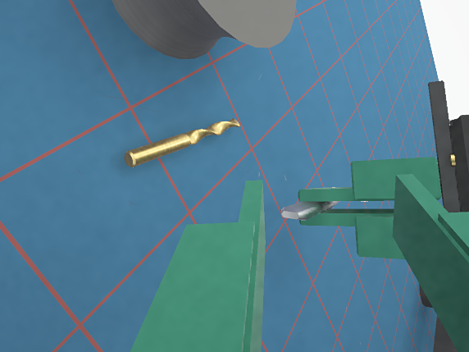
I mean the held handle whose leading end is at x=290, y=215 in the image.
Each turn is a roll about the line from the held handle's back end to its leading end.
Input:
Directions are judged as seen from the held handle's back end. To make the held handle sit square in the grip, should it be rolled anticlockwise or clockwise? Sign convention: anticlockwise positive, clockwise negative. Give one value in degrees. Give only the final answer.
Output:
-7

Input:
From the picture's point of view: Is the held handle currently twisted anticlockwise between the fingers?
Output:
no
